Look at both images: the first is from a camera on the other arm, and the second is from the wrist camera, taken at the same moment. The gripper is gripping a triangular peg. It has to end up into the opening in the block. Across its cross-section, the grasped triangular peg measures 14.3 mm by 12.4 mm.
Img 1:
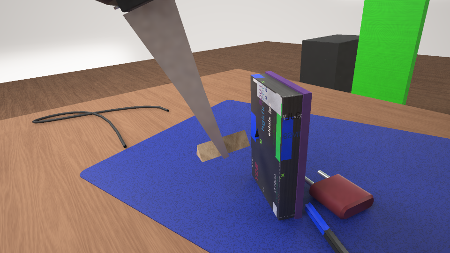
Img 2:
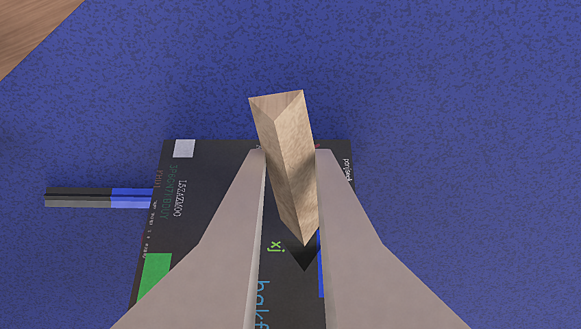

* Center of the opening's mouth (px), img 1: [257, 136]
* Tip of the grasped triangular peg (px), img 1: [245, 138]
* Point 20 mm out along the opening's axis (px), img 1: [235, 139]
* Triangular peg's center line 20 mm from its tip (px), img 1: [224, 145]
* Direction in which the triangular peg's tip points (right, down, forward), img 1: [0.91, -0.28, 0.32]
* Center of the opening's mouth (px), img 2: [303, 249]
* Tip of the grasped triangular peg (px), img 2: [304, 225]
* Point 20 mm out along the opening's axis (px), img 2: [304, 203]
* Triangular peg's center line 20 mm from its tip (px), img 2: [291, 173]
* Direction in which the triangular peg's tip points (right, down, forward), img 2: [0.18, 0.77, 0.61]
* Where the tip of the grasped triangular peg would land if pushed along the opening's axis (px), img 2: [303, 249]
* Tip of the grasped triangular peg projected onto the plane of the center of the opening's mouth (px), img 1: [257, 136]

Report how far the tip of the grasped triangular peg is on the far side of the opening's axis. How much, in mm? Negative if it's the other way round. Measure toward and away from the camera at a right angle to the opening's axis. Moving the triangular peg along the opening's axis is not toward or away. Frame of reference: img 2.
0.1

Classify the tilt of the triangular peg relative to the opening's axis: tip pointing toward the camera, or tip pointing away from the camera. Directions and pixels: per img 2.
Toward

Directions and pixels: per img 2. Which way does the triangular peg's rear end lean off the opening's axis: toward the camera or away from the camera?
Away
